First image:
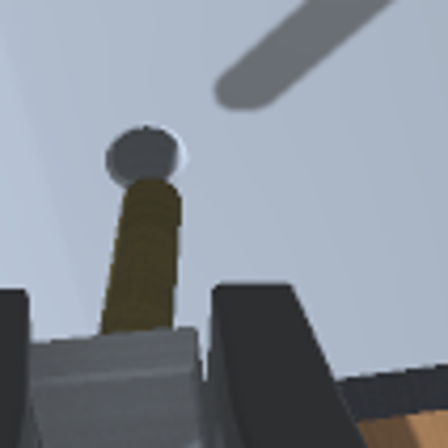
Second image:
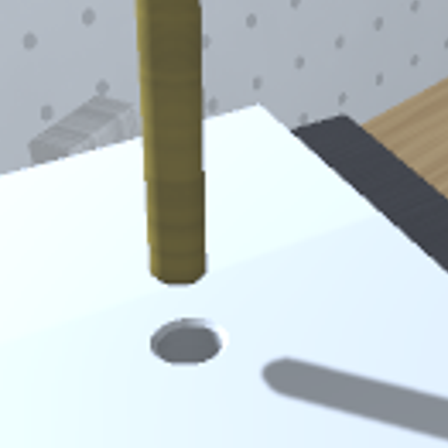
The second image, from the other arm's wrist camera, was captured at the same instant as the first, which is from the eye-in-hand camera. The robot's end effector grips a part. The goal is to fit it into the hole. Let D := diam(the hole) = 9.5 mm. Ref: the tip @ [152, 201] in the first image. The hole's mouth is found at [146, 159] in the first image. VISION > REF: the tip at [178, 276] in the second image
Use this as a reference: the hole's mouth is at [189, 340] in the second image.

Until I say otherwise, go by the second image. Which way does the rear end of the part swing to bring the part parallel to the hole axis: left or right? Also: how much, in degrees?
6.9° left

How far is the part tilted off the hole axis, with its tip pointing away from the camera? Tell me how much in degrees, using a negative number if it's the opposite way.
-8.1

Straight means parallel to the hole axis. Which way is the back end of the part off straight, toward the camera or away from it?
Away from the camera, by 8.1°.

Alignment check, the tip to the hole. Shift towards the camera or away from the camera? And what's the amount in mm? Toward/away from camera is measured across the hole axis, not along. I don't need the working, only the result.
0.0 mm
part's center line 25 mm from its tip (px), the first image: [140, 294]
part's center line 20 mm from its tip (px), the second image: [172, 128]
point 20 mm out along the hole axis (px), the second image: [168, 216]
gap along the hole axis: 10.8 mm
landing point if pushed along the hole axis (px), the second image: [189, 340]
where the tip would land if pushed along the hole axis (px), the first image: [146, 159]
